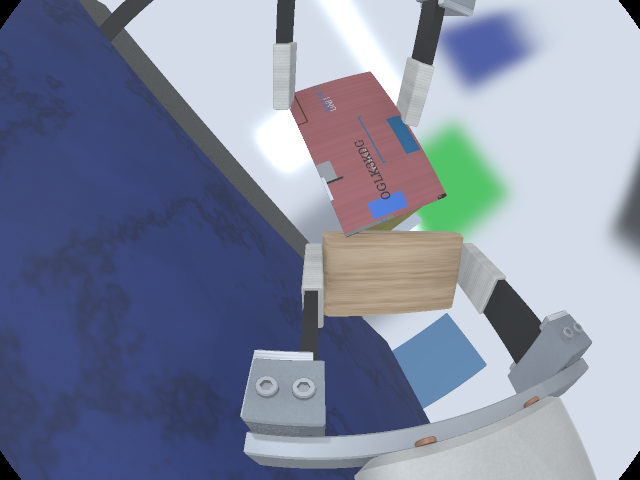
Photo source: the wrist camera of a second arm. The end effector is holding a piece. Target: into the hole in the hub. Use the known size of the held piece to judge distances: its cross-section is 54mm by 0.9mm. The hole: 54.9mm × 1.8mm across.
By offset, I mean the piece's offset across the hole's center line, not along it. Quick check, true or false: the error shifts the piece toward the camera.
True

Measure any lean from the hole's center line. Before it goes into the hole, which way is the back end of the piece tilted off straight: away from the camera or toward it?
The back end is tilted 13° away from the camera.

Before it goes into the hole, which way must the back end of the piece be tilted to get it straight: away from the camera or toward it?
The back end must be tilted 13° toward the camera.

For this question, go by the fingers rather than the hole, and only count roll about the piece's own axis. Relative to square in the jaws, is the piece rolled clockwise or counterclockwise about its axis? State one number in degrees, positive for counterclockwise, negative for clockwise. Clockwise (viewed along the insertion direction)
-6

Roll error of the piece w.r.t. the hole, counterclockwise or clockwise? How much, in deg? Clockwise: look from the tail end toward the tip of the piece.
0°

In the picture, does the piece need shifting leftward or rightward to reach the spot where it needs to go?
It needs shifting leftward.

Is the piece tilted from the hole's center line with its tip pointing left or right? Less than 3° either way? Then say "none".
Right

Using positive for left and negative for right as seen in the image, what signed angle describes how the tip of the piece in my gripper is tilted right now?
-27°
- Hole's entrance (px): [393, 233]
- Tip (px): [400, 215]
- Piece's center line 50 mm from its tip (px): [355, 127]
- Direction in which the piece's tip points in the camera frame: [0.37, 0.92, -0.14]
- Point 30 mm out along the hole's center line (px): [395, 172]
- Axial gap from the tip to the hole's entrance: 10 mm
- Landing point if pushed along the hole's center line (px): [399, 237]
